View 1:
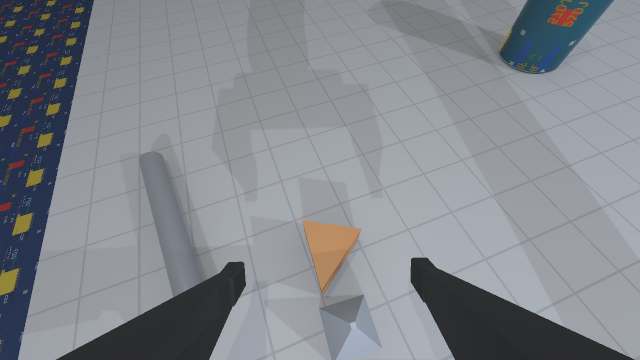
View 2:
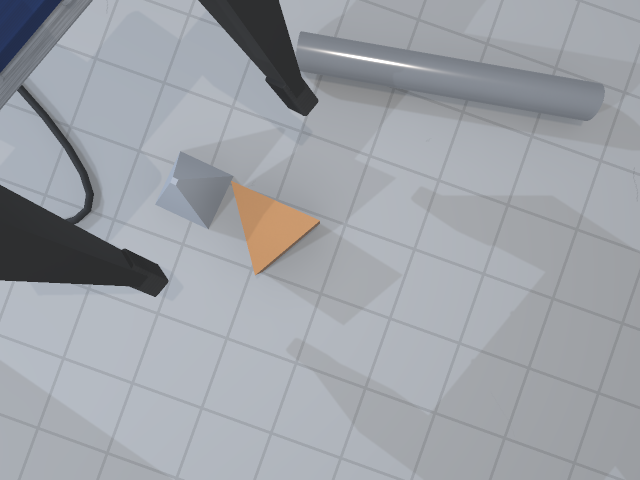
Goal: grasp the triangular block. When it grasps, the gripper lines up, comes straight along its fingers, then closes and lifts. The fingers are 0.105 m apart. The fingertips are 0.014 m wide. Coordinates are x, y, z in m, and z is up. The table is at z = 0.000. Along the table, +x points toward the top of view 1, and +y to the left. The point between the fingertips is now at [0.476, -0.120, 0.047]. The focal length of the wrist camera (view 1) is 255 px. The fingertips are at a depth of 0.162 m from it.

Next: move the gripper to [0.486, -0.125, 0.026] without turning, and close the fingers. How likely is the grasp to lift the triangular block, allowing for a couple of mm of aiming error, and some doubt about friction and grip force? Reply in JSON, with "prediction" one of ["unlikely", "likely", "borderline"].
{"prediction": "borderline"}

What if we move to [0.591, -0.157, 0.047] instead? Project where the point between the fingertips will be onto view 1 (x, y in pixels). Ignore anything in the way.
[368, 134]
